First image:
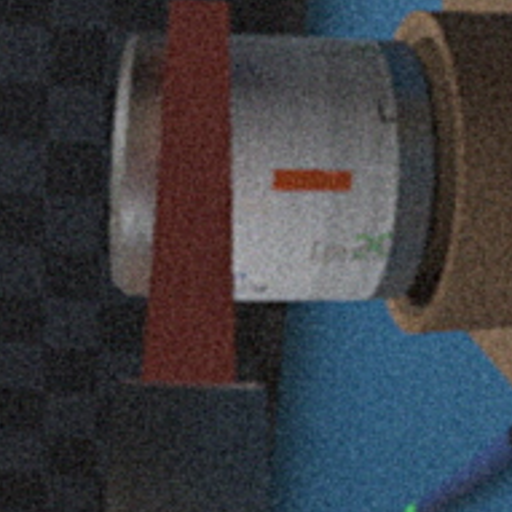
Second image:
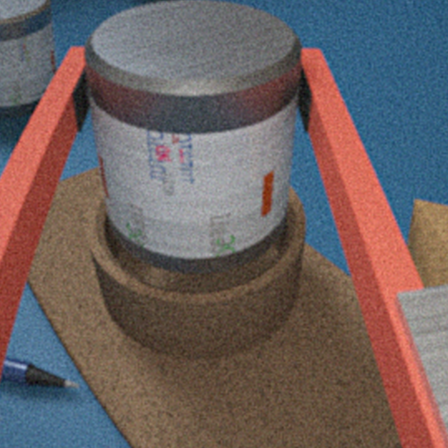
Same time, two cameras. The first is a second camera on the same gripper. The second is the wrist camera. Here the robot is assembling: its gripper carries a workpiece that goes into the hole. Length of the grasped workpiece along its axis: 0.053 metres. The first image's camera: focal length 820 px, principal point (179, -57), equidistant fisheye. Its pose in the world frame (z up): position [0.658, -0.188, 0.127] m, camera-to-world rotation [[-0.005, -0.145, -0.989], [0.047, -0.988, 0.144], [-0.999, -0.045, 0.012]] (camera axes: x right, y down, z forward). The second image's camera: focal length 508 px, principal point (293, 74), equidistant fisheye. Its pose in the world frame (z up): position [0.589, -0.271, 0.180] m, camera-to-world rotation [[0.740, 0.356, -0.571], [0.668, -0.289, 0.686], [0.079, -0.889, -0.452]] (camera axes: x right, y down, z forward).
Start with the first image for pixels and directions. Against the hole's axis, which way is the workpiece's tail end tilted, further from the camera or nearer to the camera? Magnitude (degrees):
0°
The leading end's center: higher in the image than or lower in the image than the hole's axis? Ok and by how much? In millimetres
higher, 0.5 mm
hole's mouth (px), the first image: (409, 171)
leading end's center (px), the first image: (404, 169)
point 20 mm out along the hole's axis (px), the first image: (305, 171)
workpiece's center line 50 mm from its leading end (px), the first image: (137, 162)
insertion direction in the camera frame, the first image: [1.00, 0.05, -0.01]
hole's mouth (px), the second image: (195, 214)
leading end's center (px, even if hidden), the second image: (197, 211)
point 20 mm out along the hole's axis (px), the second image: (192, 157)
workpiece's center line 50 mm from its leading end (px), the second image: (193, 44)
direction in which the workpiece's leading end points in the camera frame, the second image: [-0.08, 0.89, 0.45]
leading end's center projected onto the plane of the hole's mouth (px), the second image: (197, 214)
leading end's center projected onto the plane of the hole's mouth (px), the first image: (410, 169)
